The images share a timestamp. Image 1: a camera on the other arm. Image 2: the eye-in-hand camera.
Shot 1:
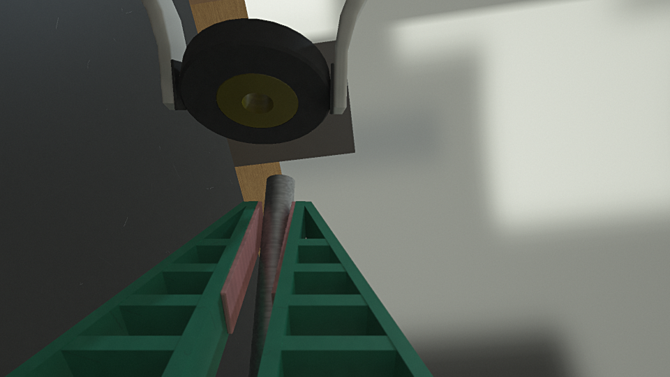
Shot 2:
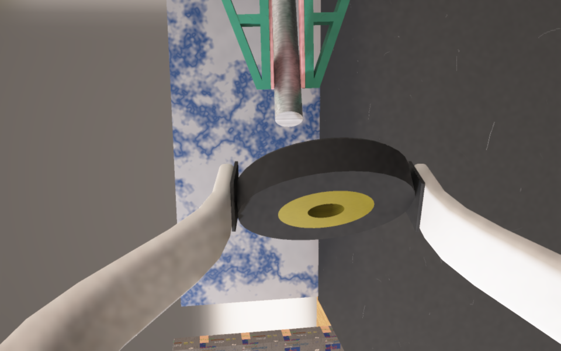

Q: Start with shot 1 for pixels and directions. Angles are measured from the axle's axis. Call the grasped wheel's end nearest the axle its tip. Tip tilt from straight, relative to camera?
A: 2° toward the camera.
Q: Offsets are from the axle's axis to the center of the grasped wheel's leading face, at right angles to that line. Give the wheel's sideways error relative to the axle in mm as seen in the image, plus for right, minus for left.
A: -8.9 mm
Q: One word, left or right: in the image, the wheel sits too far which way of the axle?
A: left
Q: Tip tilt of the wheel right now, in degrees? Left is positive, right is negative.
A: -3°
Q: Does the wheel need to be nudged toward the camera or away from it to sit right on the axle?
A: Away from it
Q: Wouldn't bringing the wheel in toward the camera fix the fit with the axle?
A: No
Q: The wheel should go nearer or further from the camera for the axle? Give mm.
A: Further, 4.6 mm.
